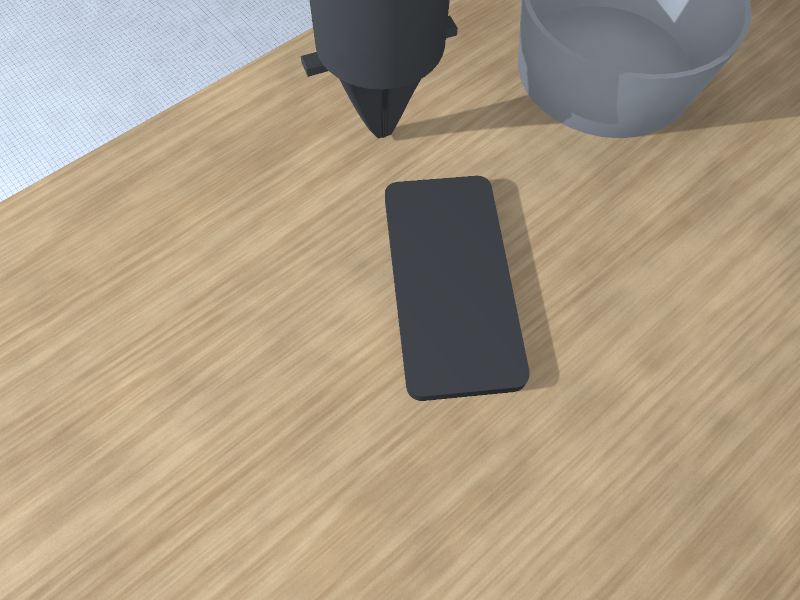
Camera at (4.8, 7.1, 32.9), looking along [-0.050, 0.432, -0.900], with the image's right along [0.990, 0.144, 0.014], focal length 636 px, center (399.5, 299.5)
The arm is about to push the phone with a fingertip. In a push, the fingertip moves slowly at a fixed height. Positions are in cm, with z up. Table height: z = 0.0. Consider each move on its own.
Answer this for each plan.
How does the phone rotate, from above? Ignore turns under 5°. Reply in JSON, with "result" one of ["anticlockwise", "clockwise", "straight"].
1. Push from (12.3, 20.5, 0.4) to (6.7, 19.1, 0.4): {"result": "clockwise"}
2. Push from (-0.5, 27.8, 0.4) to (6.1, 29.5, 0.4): {"result": "clockwise"}
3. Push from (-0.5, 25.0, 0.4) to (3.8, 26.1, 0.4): {"result": "clockwise"}
